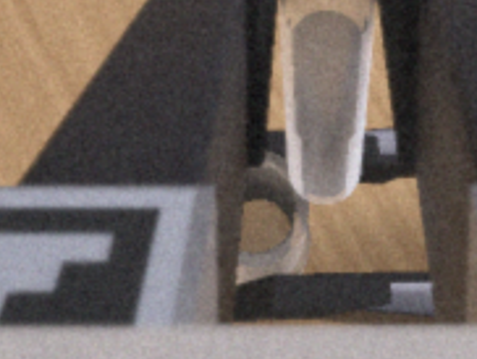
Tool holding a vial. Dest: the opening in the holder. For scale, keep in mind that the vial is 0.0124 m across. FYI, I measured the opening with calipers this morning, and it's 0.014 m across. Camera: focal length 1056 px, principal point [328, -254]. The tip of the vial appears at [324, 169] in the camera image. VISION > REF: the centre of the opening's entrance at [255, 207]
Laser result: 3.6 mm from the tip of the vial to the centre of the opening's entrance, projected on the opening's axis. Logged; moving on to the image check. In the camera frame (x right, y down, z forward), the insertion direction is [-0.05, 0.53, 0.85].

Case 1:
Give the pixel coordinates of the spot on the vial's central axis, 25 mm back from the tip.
[325, 112]

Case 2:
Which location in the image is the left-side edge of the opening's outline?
[214, 206]

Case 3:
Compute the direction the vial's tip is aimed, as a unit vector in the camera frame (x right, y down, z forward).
[-0.01, 0.65, 0.76]

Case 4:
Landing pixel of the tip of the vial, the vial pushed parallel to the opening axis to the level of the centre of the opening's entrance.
[323, 172]

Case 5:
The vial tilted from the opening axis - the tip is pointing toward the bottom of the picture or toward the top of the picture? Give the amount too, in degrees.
9 deg down

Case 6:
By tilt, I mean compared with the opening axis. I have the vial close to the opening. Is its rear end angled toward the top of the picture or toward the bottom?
Top

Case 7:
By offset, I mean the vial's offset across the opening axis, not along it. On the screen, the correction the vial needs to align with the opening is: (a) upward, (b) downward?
(b) downward

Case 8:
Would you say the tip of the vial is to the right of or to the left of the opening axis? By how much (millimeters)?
11.7 mm right

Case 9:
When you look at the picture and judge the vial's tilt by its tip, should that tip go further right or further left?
The tip should go further left.

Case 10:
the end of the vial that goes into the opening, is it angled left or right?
right

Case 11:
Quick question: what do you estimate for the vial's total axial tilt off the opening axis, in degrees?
9

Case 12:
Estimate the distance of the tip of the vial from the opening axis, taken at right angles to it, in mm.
12.9
